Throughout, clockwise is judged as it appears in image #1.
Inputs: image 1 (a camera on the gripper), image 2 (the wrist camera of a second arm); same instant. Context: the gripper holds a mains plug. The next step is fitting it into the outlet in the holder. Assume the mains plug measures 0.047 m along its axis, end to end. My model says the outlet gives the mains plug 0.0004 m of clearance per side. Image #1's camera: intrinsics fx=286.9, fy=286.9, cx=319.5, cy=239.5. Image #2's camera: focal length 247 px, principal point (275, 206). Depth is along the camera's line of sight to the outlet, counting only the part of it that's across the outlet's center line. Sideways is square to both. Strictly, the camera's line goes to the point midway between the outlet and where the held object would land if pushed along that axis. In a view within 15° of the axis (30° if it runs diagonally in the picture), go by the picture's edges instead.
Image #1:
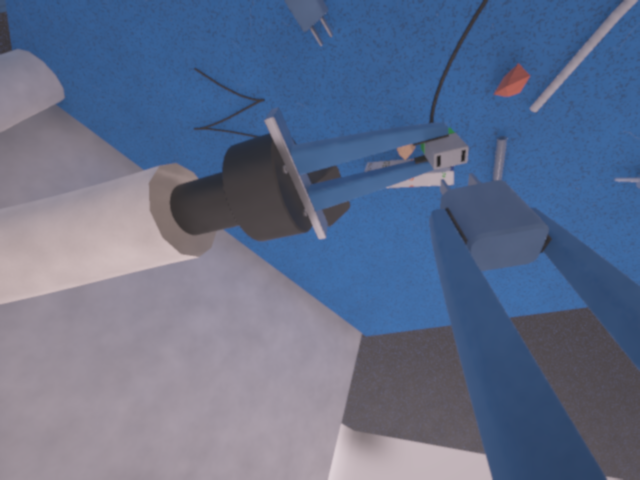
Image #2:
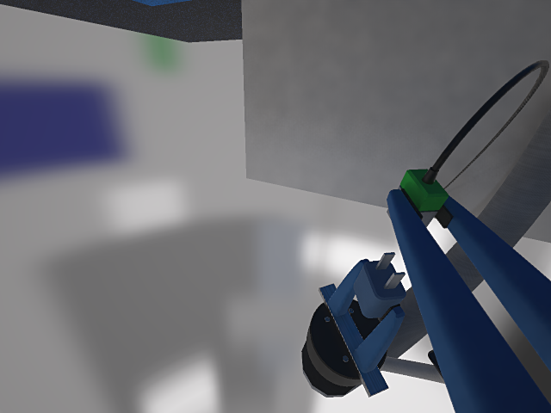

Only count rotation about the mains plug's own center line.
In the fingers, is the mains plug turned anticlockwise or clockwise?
Anticlockwise
